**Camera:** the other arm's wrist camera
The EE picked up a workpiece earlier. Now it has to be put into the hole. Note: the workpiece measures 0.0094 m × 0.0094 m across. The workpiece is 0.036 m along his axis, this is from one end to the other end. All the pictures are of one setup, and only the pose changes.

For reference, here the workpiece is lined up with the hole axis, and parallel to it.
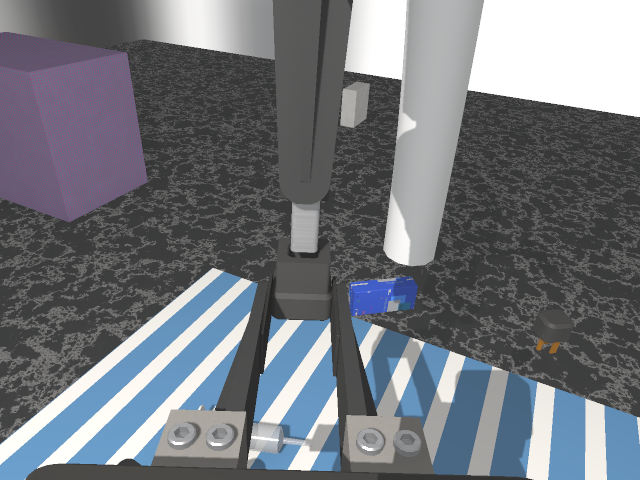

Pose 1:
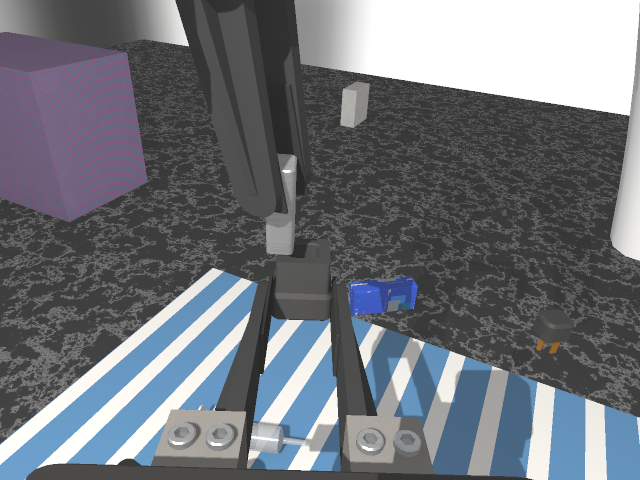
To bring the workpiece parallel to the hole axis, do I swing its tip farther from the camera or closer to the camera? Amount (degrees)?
Closer, 16.5°
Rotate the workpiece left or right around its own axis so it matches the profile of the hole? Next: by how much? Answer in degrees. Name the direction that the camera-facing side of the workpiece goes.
Right, 2.5°
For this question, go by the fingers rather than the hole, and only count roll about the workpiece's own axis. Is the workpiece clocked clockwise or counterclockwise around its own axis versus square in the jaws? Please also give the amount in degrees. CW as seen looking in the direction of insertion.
Counterclockwise, 27.8°
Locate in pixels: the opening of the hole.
(303, 250)
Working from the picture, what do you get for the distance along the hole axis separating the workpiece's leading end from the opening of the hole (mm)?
1.4 mm

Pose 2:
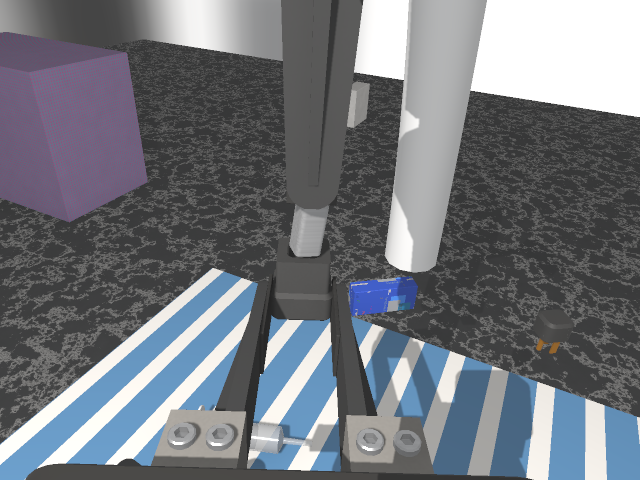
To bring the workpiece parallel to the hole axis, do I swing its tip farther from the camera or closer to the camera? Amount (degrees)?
Closer, 1.0°
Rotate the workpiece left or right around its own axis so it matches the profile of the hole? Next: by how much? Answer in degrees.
Left, 18.9°
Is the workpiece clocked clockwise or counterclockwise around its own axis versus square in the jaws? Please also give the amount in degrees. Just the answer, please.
Counterclockwise, 18.9°
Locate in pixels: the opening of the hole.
(303, 250)
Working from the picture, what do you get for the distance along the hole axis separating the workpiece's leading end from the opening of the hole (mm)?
1.4 mm

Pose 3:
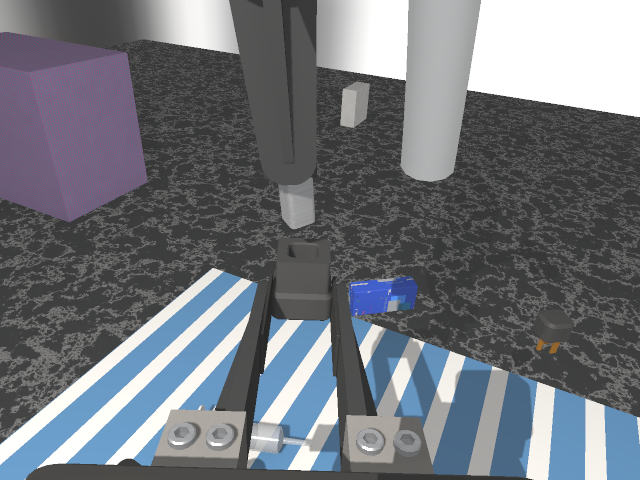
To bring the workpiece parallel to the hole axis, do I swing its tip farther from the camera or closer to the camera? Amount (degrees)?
Closer, 11.3°
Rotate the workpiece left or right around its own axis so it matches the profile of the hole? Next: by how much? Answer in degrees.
Left, 27.3°
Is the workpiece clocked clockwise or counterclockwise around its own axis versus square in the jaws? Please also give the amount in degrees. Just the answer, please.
Counterclockwise, 27.3°
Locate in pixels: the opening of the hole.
(303, 250)
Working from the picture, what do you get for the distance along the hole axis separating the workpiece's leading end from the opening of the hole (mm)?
12.5 mm

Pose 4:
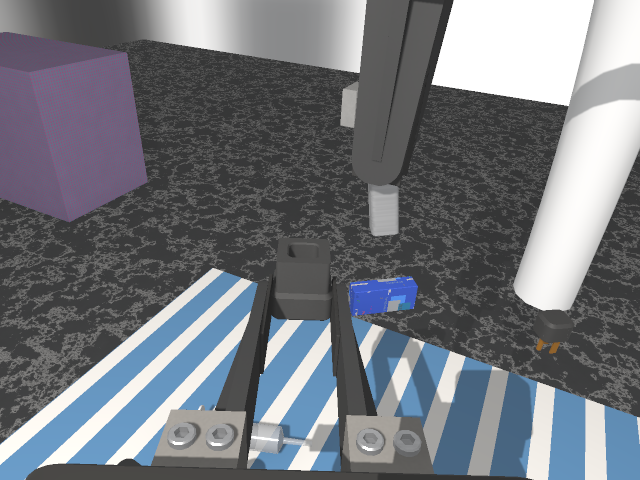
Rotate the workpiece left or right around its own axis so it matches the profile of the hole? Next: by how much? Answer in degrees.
Left, 0.2°
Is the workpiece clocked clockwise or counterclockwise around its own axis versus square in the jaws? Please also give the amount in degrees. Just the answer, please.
Counterclockwise, 21.4°
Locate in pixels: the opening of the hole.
(303, 250)
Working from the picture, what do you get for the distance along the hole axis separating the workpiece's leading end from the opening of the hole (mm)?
9.1 mm

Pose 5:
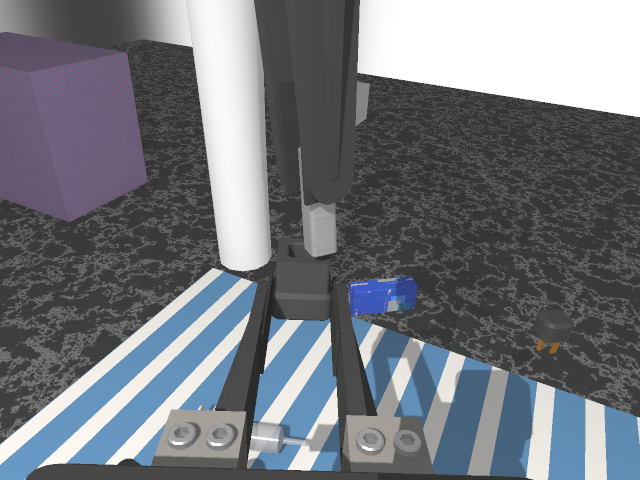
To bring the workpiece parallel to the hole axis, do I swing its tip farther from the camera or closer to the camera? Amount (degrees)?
Farther, 1.5°
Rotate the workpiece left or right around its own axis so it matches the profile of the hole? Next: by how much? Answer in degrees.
Left, 21.3°
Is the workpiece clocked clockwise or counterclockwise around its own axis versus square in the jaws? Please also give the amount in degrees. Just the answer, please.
Clockwise, 12.1°
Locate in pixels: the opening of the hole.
(303, 250)
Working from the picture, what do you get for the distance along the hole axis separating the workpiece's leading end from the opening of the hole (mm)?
3.3 mm

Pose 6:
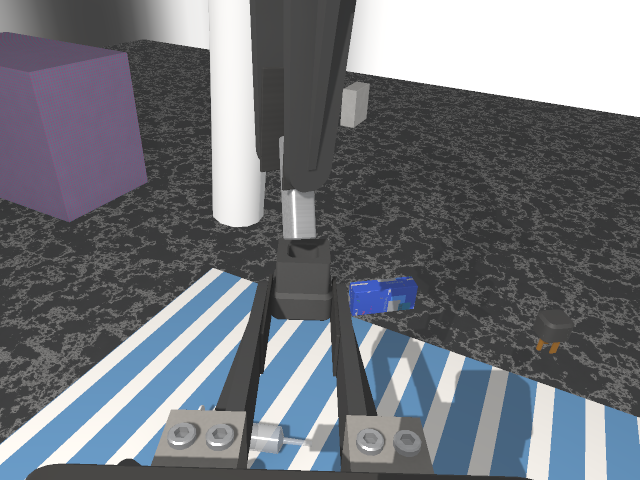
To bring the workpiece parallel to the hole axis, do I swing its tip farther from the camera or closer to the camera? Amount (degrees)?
Farther, 25.4°
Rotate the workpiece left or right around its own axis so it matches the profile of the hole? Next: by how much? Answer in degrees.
Left, 30.2°
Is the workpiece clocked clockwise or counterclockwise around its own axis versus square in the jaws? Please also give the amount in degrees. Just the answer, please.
Clockwise, 2.6°
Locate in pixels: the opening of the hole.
(303, 250)
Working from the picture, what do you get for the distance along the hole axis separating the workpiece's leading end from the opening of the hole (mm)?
5.1 mm

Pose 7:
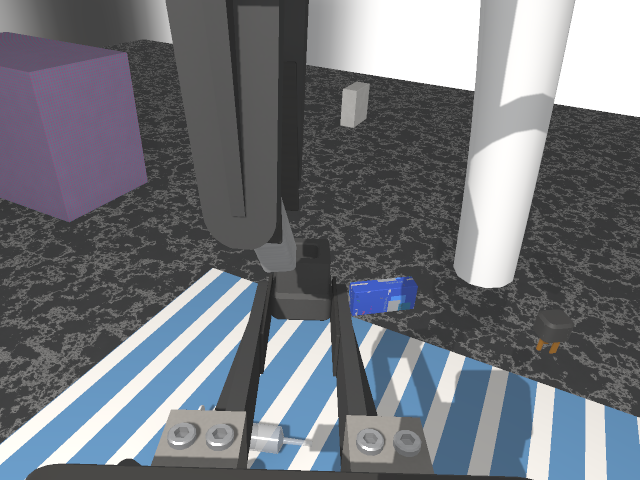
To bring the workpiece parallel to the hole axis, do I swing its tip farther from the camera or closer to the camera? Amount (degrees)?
Closer, 32.3°
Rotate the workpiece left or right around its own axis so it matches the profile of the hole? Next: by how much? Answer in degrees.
Right, 1.4°
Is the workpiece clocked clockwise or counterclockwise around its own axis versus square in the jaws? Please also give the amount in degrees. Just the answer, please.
Counterclockwise, 7.5°
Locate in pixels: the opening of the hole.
(303, 250)
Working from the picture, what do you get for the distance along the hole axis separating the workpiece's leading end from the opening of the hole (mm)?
14.7 mm
